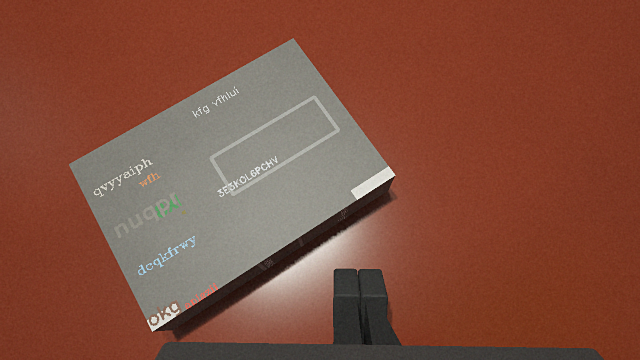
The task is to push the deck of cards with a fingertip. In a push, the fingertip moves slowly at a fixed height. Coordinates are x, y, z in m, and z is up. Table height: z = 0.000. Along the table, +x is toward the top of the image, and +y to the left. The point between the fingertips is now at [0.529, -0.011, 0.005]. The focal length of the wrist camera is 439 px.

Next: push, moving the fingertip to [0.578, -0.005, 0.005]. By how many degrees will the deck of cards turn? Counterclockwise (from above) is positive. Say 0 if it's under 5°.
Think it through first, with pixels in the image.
The push goes from [357, 291] to [340, 162].
In the image, it goes mostly up.
The center of mass is at [235, 177]. Projected to the push's height, it's at [237, 181].
The push's line passes right of the center of mass.
Pushing up, right of the center of mass, turns it counterclockwise.
Answer: 27
